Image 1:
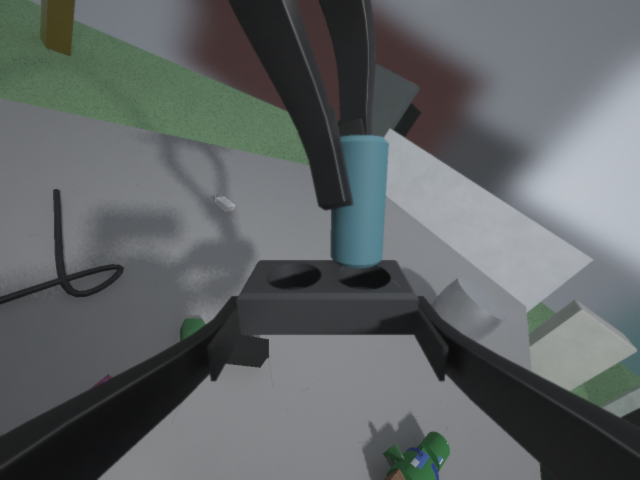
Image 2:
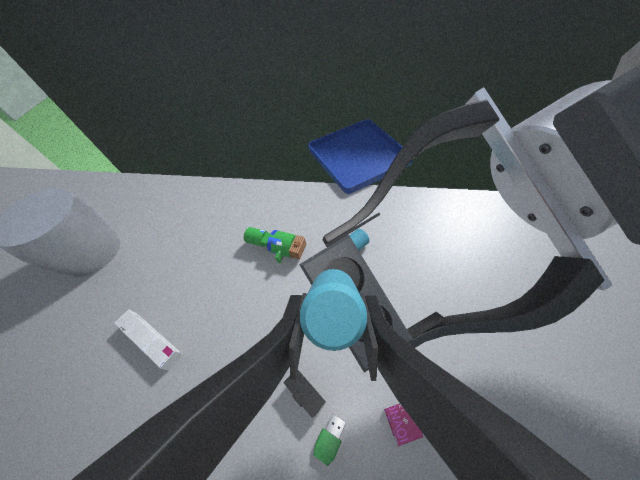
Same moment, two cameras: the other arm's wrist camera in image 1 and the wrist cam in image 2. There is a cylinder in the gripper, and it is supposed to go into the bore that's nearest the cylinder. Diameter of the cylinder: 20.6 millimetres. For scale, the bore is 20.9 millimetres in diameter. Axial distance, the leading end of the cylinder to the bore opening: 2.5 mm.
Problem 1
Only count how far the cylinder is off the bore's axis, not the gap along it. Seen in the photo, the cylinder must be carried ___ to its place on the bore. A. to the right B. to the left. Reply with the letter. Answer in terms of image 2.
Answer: A
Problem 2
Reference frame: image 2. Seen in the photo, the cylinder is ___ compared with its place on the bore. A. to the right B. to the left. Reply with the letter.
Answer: B
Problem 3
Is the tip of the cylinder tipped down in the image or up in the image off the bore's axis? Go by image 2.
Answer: up
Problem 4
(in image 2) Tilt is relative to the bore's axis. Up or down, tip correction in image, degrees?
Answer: Down 3°
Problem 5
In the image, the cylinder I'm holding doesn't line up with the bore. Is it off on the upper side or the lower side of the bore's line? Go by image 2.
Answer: lower
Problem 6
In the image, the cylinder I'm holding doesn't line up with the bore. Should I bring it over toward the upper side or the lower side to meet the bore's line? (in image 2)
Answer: upper
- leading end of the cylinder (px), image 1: (356, 260)
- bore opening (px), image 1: (362, 275)
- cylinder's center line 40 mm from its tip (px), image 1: (359, 157)
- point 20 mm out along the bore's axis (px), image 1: (365, 224)
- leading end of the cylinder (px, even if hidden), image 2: (333, 290)
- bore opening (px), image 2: (343, 278)
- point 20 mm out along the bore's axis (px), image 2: (349, 282)
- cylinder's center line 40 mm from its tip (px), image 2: (333, 312)
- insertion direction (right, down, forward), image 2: [-0.07, 0.09, 0.99]
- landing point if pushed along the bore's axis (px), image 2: (332, 289)
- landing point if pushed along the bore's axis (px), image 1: (355, 266)
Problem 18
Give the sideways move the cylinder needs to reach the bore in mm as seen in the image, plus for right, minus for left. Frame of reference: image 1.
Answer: +2.9 mm
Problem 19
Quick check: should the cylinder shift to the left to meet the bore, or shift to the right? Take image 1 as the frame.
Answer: It should shift to the right.
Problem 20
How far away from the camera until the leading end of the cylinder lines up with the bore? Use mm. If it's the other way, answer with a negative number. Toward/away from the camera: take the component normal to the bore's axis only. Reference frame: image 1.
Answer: -6.9
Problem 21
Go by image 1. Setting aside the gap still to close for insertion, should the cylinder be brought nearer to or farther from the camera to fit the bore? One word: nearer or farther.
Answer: nearer
